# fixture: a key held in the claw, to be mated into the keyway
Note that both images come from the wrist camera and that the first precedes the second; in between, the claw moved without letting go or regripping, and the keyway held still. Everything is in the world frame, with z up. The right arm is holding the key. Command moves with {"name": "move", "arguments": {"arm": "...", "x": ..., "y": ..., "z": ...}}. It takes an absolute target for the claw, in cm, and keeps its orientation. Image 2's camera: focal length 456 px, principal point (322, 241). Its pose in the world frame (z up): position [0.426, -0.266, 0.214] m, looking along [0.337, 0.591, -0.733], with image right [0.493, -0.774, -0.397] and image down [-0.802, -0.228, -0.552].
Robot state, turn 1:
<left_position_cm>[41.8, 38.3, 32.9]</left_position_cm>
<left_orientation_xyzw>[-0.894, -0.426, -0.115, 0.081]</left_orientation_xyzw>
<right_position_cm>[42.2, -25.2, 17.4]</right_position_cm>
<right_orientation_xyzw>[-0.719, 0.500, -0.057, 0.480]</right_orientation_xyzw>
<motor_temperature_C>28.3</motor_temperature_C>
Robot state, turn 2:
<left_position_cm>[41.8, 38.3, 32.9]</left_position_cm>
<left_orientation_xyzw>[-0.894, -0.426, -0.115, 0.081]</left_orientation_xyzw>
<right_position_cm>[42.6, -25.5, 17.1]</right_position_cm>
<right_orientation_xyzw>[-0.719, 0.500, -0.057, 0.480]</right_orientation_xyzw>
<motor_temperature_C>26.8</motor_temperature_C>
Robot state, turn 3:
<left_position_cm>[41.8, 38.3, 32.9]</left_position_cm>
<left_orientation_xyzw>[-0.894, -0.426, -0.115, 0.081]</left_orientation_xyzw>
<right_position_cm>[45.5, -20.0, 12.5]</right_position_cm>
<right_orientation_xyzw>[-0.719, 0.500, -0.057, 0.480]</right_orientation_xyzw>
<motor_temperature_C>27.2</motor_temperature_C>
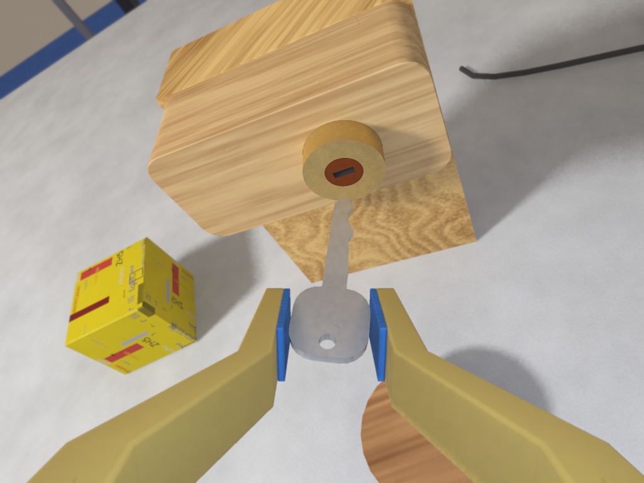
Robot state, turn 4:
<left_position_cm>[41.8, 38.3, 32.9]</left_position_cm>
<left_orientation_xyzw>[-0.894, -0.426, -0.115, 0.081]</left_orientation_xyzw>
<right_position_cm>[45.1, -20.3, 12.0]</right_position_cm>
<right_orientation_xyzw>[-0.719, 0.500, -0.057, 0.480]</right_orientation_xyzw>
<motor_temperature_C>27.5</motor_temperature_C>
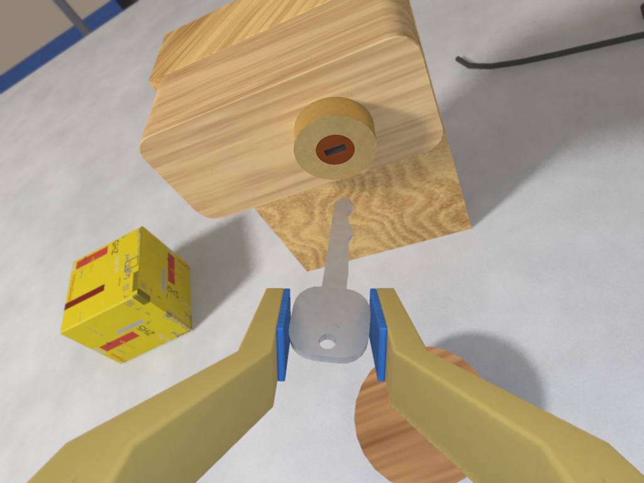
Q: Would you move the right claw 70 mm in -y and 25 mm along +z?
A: {"name": "move", "arguments": {"arm": "right", "x": 45.1, "y": -27.3, "z": 14.5}}
